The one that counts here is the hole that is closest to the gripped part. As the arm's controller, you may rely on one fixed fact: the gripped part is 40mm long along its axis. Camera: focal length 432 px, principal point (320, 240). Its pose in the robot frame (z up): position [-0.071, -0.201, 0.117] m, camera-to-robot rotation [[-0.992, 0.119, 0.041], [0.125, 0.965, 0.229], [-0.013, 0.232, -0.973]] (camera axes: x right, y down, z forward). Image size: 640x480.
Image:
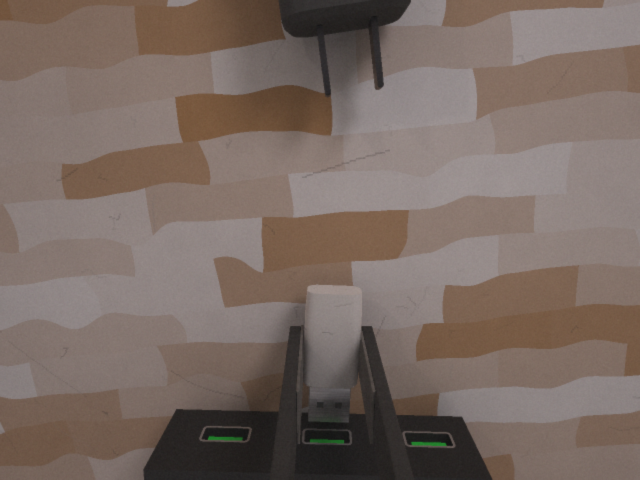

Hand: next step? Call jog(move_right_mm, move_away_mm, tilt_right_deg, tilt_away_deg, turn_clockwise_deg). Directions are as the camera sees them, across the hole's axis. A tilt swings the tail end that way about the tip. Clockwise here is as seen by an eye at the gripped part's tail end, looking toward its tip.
jog(-0.2, -6.0, -1, -2, 1)

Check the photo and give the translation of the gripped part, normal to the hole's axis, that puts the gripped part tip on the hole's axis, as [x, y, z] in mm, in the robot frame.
[0.3, 0.0, 6.0]

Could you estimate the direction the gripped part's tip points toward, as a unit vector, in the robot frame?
[0.16, 0.99, 0.03]

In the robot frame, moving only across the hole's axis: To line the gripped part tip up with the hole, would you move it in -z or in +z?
+z

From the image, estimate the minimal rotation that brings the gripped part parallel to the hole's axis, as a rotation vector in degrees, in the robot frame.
[-2, 0, 1]

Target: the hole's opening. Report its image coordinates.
(327, 436)

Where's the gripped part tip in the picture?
(328, 418)

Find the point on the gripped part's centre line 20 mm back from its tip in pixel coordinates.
(331, 355)

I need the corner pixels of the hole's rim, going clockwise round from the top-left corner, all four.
(304, 430), (349, 431), (350, 443), (304, 442)

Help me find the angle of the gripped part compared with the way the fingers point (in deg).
93

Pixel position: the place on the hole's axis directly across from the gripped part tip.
(327, 431)

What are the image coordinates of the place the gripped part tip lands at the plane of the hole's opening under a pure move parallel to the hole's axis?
(328, 423)
